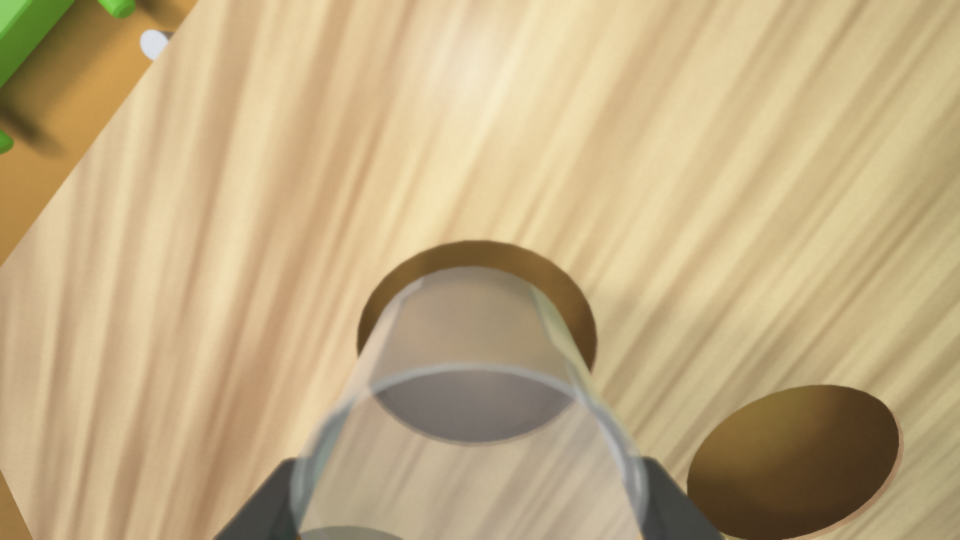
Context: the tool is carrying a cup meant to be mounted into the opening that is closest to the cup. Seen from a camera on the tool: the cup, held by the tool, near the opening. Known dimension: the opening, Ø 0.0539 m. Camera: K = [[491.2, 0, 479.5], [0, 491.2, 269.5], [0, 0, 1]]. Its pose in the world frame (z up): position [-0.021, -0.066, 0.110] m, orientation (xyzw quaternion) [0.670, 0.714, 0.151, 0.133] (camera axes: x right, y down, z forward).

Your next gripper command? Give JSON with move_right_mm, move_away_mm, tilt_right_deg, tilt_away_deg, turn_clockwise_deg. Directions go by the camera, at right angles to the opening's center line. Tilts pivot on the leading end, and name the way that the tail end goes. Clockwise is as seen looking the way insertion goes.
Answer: {"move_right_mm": 1.4, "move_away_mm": 1.0, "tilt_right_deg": 0, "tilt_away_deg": 0, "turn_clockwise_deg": 0}
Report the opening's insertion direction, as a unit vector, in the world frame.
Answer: [0.00, 0.00, -1.00]
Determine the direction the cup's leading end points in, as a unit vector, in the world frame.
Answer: [0.00, 0.00, -1.00]
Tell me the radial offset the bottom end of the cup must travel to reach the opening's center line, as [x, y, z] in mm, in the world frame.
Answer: [0.9, 1.5, 0.0]
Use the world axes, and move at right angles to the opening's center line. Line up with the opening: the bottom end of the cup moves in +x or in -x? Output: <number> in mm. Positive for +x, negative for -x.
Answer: 0.9
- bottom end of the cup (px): (471, 357)
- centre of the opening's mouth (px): (477, 353)
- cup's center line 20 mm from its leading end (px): (470, 419)
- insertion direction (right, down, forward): [-0.01, -0.39, 0.92]
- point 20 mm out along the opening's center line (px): (478, 412)
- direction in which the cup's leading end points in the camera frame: [-0.01, -0.39, 0.92]
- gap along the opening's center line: 3.3 mm
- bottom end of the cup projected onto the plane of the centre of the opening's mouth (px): (471, 349)
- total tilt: 0°
